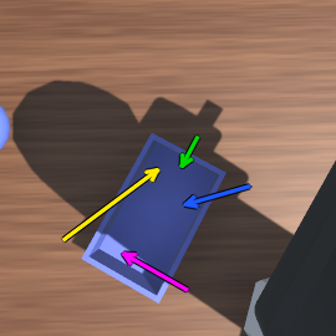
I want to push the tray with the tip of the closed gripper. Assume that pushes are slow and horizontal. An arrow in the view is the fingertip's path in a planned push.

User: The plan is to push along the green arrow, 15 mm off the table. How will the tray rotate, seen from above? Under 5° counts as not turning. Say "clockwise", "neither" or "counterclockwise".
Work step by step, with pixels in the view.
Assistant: The push goes from (197, 137) to (182, 165).
In the view, it goes mostly down.
The center of mass is at (157, 212).
The push's line passes through the center of mass.
Pushing down, through the center of mass, slides it with almost no turn.
Answer: neither
